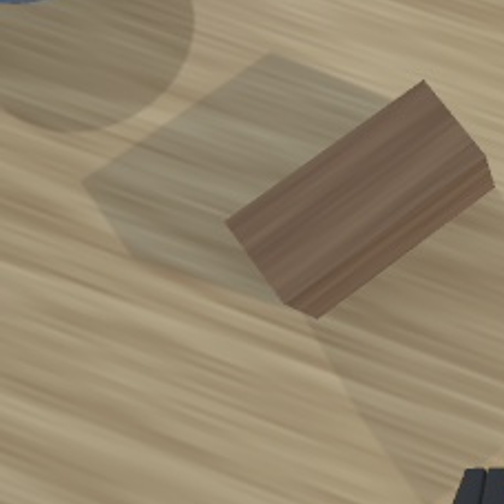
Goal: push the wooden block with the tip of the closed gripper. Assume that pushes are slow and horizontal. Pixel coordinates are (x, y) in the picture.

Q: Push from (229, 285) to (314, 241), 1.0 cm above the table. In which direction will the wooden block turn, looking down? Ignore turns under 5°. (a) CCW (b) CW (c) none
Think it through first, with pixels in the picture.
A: In the picture, it goes mostly right.
The center of mass is at (369, 203). Projected to the push's height, it's at (374, 209).
The push's line passes through the center of mass.
Pushing right, through the center of mass, slides it with almost no turn.
Answer: c
